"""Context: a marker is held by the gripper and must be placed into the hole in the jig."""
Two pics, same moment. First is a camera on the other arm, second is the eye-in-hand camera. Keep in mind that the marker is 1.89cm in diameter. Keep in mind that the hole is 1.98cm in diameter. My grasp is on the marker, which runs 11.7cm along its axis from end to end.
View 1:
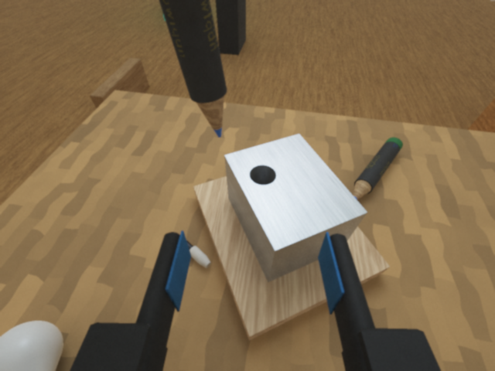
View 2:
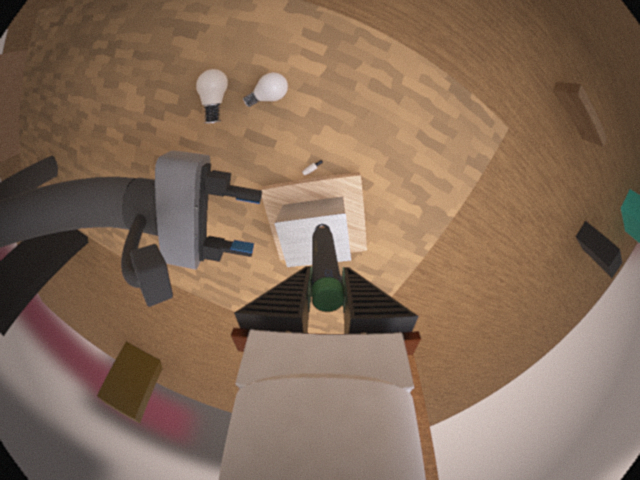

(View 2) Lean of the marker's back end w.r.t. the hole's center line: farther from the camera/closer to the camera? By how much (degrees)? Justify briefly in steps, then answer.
If it were straight, the marker would be seen about 28° from end-on
It's seen about 21° from end-on
Its back end leans 28 - 21 = 7° closer to the camera, so its leading end points farther from the camera
Answer: Closer, 7°
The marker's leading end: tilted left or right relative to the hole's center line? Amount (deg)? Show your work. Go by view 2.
Leading end at [321, 226]
50 mm back along its center line: [323, 248]
If it were straight, that would be at [319, 254]
The difference has a component of 3.5 px right
At about 1.23 px/mm, that's 3.5 / 1.23 = 2.8 mm
Its back end leans asin(2.8 / 50) = 3° that way, so its leading end points left
Answer: Left, 3°
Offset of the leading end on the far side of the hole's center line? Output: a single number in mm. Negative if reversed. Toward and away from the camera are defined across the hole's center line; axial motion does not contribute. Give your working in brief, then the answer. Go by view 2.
View 2: leading end at [321, 226], hole at [322, 230]
View 1: leading end at [219, 136], hole at [262, 174]
Let g be the gap along the axis, d the offset away from view 2's camera, and s the offset to the right in view 2
s ≈ -1.4 mm
In view 2 it looks -4.8 mm out along the axis: 0.49 g + 0.87 d = -4.8
In view 1 it looks 20.3 mm out along the axis: 0.67 g + 0.22 d + 0.71 s = 20.3
Solving: g = 41.2 mm, d = -28.7 mm
Answer: -28.7
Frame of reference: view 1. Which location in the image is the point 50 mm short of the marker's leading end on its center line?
[196, 44]
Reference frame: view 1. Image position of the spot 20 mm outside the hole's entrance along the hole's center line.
[264, 154]
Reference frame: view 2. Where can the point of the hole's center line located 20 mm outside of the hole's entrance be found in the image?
[322, 239]
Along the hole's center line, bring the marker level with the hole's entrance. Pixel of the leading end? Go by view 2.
[322, 209]
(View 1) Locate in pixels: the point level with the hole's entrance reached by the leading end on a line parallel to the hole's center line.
[224, 181]
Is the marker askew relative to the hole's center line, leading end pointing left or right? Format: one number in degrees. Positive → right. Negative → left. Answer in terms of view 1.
7
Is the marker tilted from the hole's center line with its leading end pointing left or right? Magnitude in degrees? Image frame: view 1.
Right, 7°
